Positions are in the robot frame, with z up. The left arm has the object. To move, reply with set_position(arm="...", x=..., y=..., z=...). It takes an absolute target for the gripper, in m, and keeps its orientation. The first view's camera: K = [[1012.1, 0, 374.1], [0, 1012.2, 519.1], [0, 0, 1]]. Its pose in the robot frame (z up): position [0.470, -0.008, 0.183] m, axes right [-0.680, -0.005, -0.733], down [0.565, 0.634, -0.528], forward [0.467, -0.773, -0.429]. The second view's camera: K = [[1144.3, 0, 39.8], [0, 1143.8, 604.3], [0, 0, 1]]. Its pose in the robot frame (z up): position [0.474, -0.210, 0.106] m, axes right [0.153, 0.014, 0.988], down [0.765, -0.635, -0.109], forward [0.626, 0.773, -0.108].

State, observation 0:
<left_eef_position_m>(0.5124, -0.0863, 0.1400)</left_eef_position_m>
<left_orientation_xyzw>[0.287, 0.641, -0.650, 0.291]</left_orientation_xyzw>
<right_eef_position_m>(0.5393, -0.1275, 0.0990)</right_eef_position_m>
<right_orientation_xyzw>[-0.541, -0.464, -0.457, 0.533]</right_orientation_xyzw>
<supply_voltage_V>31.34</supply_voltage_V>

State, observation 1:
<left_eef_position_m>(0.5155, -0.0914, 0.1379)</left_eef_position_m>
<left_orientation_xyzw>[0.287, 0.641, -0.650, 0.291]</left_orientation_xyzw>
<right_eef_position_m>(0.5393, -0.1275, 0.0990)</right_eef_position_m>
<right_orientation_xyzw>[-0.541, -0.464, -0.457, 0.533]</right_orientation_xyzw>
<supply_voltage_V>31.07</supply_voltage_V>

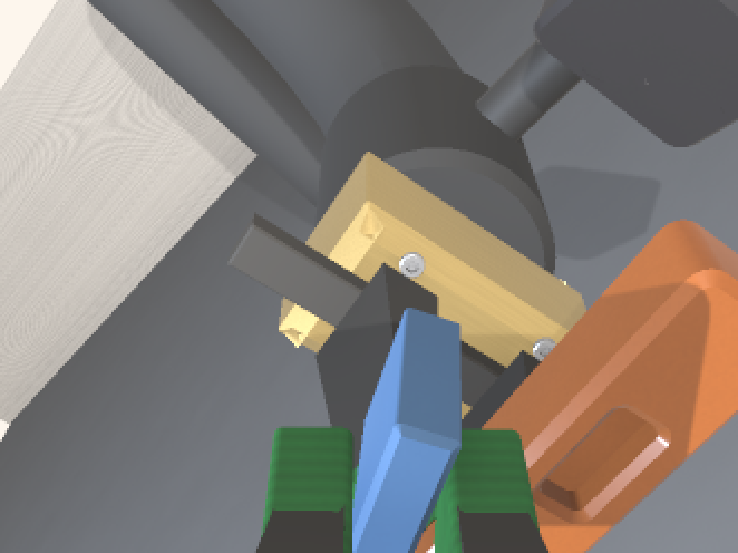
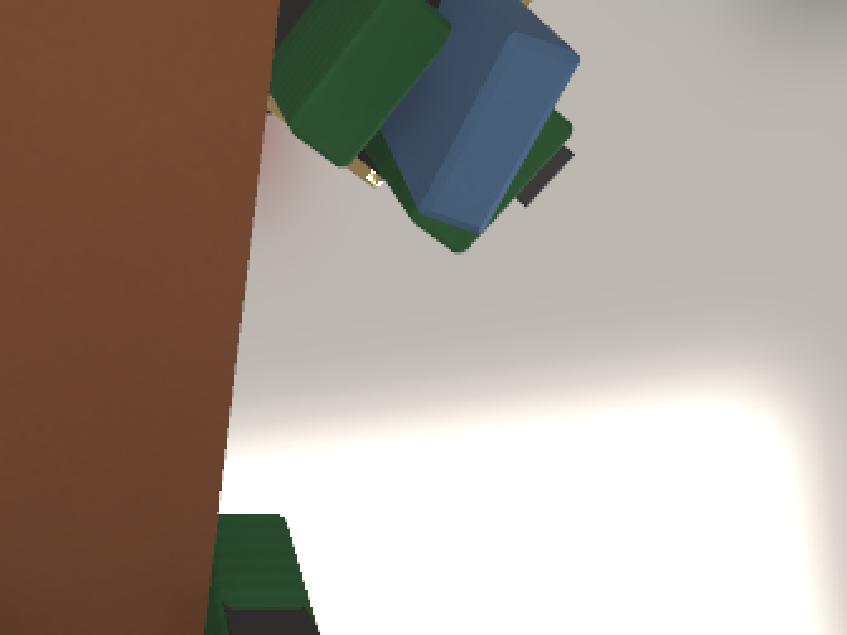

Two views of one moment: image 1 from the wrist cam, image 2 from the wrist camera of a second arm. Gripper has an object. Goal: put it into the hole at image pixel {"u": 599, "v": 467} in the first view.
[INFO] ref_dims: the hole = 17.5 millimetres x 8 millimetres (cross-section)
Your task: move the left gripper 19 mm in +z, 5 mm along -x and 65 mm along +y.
set_position(arm="left", x=0.5105, y=-0.0264, z=0.1569)
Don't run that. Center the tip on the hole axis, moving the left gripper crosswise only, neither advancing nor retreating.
set_position(arm="left", x=0.5138, y=-0.0919, z=0.1025)
